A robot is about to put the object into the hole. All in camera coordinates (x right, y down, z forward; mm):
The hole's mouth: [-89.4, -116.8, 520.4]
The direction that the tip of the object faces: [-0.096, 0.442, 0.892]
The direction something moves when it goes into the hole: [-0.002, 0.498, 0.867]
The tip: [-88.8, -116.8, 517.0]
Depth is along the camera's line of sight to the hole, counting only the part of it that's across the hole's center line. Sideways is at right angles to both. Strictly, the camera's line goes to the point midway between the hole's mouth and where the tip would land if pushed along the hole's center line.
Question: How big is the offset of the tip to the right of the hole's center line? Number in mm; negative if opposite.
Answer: 0
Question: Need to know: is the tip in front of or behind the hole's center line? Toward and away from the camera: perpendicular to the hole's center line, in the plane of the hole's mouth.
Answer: in front
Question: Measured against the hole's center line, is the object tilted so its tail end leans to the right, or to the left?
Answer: right
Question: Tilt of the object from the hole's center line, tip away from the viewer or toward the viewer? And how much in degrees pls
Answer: away, 5°
